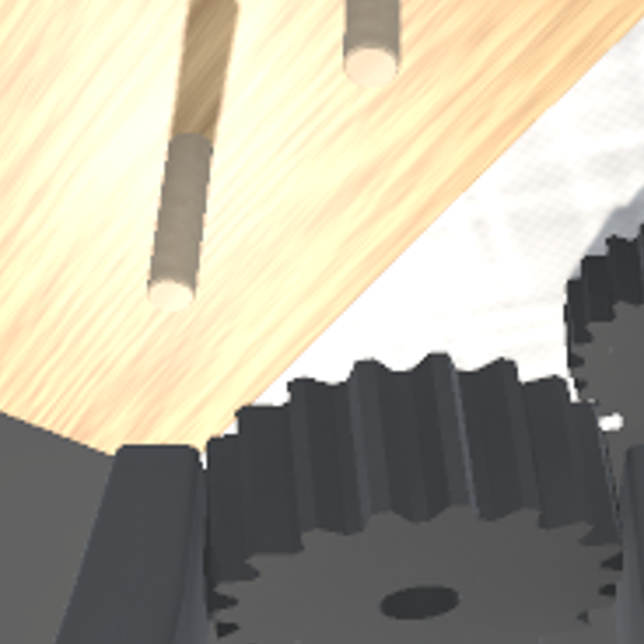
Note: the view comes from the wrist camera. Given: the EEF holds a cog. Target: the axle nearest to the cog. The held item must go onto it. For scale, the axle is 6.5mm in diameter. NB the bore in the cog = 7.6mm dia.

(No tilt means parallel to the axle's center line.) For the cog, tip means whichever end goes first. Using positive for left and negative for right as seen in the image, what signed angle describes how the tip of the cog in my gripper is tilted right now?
7°
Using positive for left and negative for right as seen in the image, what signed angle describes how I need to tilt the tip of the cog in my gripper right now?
-7°
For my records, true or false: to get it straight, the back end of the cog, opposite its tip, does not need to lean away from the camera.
True
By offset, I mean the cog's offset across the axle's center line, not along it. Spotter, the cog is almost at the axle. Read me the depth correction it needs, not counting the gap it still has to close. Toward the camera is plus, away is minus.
+7.3 mm
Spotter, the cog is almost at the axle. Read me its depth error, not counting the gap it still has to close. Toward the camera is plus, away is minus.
-7.3 mm
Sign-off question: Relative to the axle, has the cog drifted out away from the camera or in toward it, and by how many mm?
Out away from the camera, 7.3 mm
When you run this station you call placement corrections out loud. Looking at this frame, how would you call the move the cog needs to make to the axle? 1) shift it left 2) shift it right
1
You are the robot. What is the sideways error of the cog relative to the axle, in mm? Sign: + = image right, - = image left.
+3.9 mm
